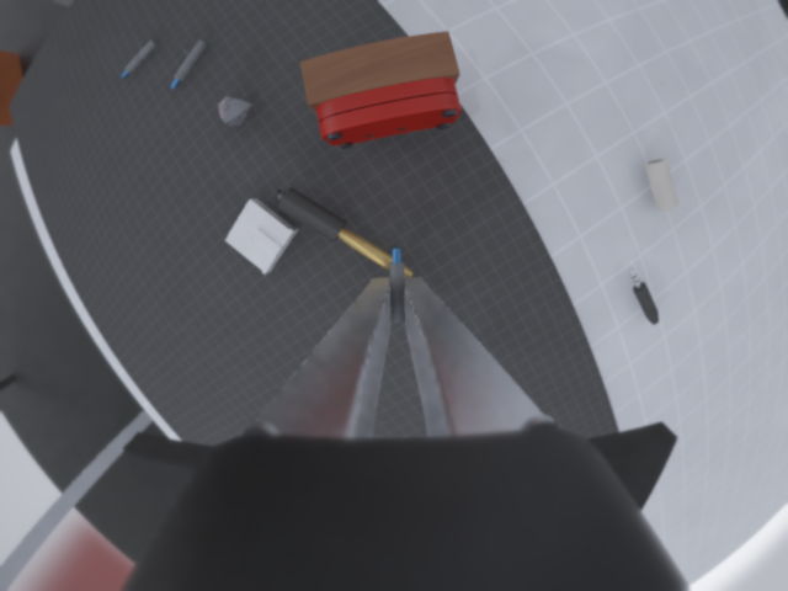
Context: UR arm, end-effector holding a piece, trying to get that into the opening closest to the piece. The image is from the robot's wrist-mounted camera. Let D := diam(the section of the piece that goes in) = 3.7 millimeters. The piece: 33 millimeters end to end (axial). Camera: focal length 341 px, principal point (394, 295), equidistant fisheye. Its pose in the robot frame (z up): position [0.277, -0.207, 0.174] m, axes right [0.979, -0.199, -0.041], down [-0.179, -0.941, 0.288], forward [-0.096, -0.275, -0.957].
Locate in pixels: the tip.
(396, 248)

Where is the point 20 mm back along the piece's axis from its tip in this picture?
(397, 292)

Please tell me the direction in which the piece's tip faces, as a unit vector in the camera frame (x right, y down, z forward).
[-0.02, -0.96, -0.28]

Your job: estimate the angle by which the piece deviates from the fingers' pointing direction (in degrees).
91

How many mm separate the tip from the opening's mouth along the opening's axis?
50.6 mm

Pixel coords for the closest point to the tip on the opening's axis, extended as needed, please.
(393, 248)

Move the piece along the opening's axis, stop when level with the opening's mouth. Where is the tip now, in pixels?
(372, 134)

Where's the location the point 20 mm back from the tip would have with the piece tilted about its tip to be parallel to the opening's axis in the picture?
(405, 291)

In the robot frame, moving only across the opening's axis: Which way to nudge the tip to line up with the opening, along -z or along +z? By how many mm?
Unclear from this view: probably between 4.0 mm -z and 7.0 mm +z. I'd look again from closer, or from another side.

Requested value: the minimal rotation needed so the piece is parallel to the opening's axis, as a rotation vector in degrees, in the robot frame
[1, 0, 10]

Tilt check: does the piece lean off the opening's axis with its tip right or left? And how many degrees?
10 degrees right

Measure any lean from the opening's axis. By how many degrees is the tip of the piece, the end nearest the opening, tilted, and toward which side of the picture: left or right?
10° to the right

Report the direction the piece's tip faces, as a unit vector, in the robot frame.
[0.18, 0.98, -0.01]

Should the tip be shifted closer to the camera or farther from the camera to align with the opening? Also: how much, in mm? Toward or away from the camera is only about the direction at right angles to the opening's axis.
Hard to tell from this view: probably between 8.0 mm closer and 5.0 mm farther. I'd look again from closer, or from another side.

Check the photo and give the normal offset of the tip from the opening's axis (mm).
1.7
